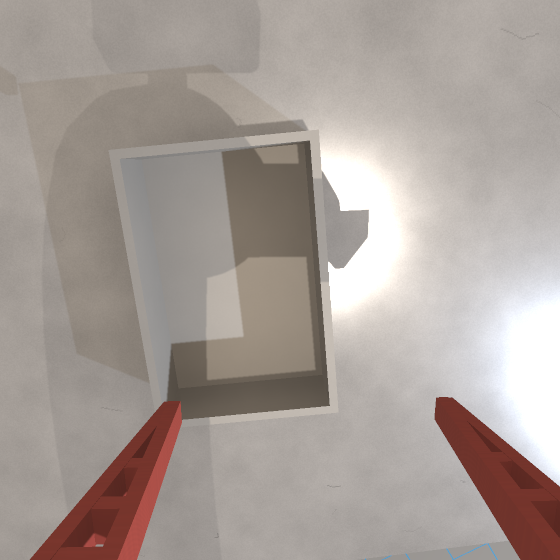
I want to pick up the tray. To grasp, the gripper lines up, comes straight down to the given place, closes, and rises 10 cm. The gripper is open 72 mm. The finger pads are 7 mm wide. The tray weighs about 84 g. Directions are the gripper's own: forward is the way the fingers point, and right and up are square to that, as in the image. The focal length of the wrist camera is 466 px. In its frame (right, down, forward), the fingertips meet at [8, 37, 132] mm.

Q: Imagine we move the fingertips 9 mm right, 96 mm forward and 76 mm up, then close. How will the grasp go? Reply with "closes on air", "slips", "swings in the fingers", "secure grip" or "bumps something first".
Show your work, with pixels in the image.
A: Open fingertips: [233, 144] and [395, 143]
Their height above the table: 26 mm
Way in: a finger hits the tray at [230, 138].
Answer: bumps something first

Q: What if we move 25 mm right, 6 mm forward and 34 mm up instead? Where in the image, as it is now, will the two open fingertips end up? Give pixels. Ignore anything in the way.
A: [269, 289] and [526, 287]
